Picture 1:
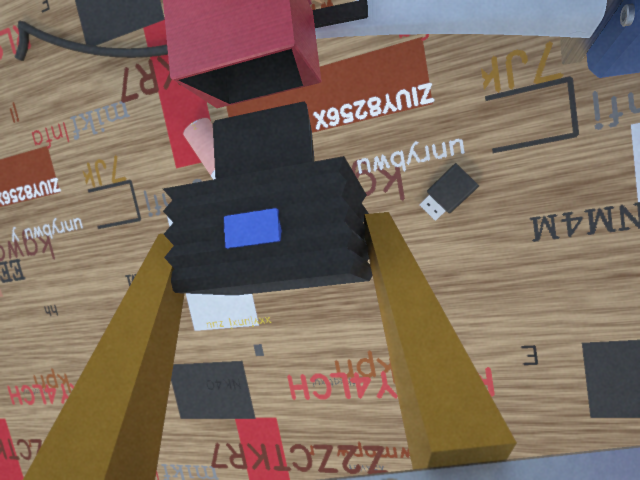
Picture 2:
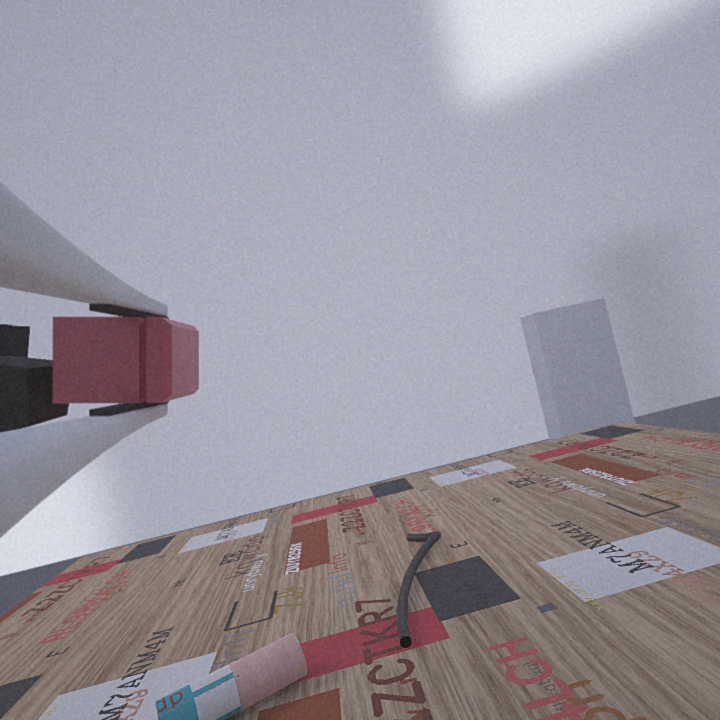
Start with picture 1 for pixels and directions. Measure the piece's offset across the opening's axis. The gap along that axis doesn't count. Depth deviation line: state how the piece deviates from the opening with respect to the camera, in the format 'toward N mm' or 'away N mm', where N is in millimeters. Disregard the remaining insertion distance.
away 8.9 mm
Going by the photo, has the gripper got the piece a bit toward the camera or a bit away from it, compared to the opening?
A bit away from the camera, 8.9 mm.
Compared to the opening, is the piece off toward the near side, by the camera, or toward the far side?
Toward the far side, 8.9 mm.
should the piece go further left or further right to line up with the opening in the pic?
further left
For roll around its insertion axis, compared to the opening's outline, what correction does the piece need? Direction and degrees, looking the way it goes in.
Counterclockwise 3°
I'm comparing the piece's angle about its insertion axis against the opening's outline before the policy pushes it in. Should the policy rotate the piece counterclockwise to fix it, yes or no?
Yes.
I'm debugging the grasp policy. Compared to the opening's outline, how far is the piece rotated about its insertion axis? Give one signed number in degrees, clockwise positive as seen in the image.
3°
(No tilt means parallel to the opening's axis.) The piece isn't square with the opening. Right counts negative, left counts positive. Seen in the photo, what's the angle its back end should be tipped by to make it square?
-2°
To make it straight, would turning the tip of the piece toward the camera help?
Yes
